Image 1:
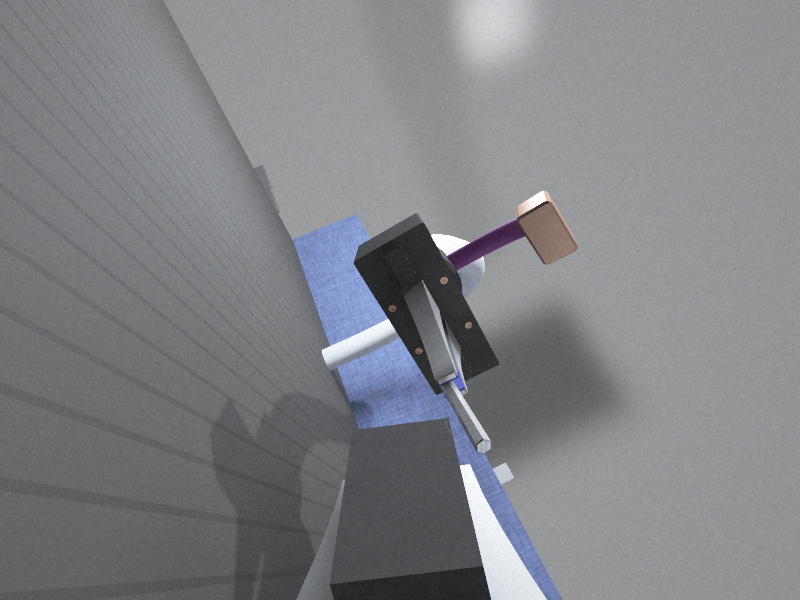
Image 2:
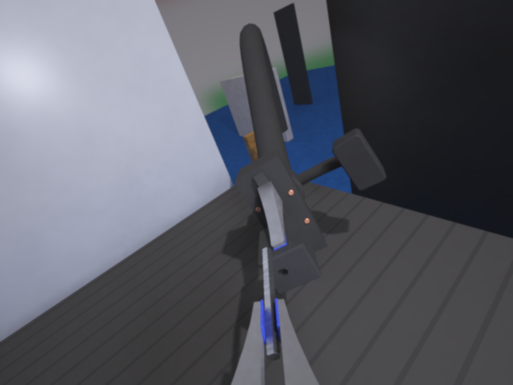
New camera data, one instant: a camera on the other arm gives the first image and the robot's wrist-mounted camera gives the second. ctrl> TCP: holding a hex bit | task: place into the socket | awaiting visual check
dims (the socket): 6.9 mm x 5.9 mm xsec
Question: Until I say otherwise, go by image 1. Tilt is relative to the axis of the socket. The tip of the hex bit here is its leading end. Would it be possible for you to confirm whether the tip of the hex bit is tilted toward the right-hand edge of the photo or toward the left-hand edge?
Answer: It is tilted toward the right-hand edge.

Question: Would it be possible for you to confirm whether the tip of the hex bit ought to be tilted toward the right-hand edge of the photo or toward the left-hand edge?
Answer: It ought to be tilted toward the left-hand edge.

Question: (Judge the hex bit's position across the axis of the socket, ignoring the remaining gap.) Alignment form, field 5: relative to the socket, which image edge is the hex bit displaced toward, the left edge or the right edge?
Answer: Right edge

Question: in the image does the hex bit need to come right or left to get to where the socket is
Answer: left
